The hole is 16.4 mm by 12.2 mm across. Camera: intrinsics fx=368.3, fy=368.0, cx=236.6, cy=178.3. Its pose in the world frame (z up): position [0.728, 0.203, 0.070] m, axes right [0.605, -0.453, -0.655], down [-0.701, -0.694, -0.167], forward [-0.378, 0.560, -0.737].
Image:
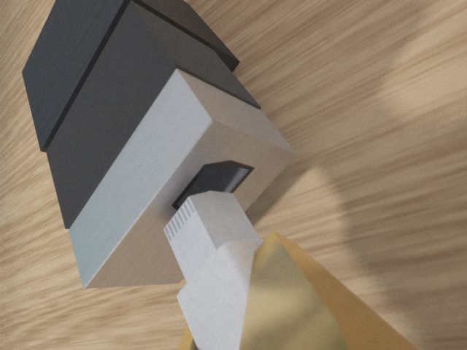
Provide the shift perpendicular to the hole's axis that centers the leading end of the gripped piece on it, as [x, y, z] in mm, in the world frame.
[5.7, 0.0, -1.7]
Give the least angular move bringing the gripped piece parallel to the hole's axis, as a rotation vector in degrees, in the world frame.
[-1, 0, 1]
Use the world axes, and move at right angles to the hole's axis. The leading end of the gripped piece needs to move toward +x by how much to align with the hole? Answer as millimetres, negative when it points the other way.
+5.7
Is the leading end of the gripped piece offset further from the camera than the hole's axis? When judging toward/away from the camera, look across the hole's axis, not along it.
yes
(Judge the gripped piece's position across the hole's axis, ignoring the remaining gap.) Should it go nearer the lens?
Yes
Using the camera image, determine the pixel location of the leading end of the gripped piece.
[195, 213]
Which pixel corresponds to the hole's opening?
[210, 190]
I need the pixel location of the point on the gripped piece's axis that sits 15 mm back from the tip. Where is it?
[223, 268]
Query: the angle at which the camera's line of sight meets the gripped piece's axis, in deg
59
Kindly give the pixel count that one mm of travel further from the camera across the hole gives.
2.5
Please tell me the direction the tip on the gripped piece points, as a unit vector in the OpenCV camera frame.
[-0.45, -0.71, 0.54]
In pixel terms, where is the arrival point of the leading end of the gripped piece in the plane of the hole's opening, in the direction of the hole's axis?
[191, 205]
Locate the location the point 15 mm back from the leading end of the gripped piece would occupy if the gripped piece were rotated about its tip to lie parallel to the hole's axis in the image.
[223, 267]
